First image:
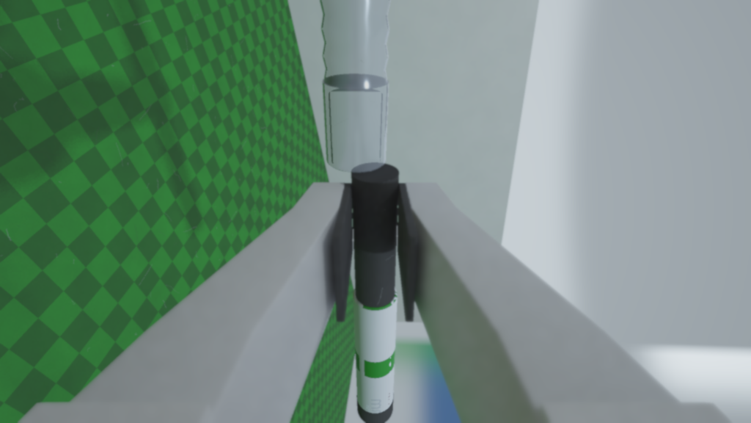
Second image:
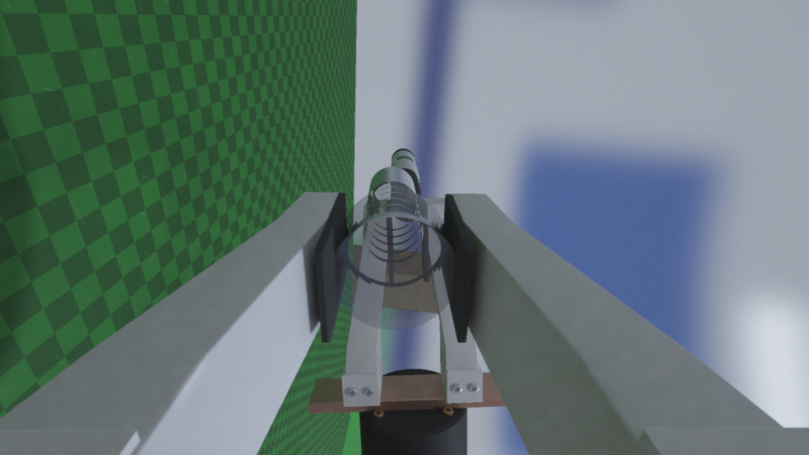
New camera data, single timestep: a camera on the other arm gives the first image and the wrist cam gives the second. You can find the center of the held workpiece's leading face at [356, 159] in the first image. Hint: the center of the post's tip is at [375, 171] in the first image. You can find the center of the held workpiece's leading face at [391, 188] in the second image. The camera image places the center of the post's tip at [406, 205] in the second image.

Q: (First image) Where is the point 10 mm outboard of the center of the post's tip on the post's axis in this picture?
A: [375, 140]
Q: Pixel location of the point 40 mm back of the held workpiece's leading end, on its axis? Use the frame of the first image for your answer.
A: [355, 21]
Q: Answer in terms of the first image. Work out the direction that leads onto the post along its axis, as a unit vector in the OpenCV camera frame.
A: [0.00, 0.87, 0.50]
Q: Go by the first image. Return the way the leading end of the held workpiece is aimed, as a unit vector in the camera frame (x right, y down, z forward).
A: [-0.02, 0.85, 0.53]
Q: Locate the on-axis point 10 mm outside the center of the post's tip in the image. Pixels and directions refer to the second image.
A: [407, 212]
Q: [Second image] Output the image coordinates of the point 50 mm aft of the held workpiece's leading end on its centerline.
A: [393, 231]
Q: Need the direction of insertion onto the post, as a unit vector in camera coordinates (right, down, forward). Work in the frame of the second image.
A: [-0.02, -0.32, 0.95]
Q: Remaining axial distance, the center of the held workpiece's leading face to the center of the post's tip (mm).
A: 0.5 mm
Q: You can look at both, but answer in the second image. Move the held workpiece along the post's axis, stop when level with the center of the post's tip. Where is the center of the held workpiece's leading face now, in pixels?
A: [391, 188]
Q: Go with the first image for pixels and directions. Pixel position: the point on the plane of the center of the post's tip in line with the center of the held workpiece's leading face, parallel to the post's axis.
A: [356, 161]
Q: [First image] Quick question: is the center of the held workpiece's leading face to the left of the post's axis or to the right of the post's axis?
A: left
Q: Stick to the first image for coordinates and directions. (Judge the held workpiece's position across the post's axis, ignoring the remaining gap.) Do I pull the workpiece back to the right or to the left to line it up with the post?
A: right
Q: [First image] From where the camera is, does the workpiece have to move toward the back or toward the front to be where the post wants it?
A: front
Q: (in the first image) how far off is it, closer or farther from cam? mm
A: farther, 8.4 mm
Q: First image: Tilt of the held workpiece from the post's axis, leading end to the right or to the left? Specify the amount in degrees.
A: left, 1°
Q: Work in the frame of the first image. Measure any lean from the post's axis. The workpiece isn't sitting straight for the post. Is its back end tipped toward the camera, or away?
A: Toward
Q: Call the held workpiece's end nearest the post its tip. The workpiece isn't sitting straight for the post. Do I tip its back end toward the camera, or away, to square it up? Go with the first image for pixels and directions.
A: Away
